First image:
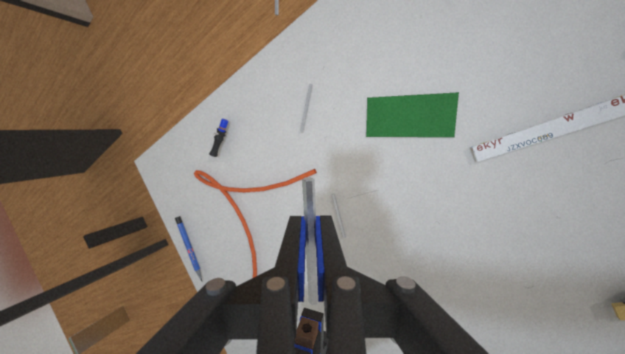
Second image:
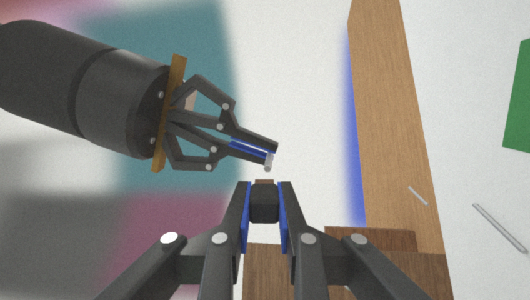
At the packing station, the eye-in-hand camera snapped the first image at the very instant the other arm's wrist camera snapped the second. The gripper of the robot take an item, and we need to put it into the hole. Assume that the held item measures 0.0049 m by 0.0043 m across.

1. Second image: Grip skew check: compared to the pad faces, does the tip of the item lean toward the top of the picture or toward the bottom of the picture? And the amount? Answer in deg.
up, 2°
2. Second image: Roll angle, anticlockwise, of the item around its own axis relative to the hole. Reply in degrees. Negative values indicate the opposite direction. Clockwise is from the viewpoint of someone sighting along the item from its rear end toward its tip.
-4
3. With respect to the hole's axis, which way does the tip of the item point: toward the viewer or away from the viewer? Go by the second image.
toward
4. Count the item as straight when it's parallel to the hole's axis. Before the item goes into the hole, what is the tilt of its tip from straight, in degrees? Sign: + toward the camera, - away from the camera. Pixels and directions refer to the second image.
+4°
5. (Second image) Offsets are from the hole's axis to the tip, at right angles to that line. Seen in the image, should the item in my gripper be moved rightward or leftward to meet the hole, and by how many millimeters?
Leftward, 1.8 mm
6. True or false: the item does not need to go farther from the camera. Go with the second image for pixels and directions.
False
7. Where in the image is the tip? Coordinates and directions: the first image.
[313, 301]
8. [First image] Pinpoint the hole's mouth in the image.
[306, 327]
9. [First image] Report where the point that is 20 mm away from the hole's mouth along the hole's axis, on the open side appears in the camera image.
[306, 297]
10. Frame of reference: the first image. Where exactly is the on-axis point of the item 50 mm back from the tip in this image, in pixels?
[309, 202]
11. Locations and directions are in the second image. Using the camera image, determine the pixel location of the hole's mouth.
[264, 186]
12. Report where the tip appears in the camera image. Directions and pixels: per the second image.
[267, 168]
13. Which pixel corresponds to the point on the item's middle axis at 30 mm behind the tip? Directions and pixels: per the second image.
[269, 155]
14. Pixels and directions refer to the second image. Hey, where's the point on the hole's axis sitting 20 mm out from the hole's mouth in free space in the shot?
[264, 170]
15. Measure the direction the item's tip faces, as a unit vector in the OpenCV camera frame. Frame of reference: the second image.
[-0.07, 0.24, -0.97]
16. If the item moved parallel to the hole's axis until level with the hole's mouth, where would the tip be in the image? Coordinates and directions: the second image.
[267, 181]
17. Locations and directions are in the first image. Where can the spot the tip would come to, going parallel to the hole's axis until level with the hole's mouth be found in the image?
[313, 325]
